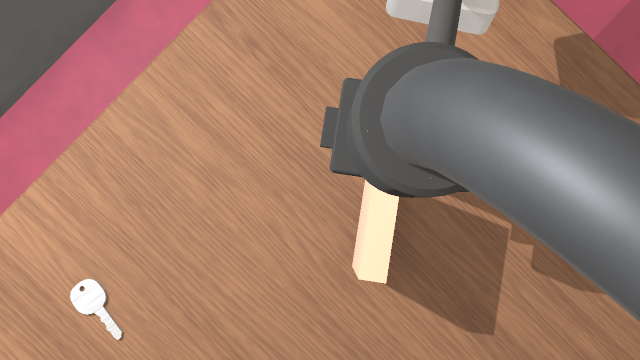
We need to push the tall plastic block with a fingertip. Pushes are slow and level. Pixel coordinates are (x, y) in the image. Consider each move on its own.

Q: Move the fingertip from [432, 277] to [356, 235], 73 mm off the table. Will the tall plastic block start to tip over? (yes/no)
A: yes

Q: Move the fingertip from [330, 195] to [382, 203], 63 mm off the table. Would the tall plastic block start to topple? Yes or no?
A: Yes

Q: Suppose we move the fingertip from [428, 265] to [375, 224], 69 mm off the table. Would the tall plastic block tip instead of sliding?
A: Yes.

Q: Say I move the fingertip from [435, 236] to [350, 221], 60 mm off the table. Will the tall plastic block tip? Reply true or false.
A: true
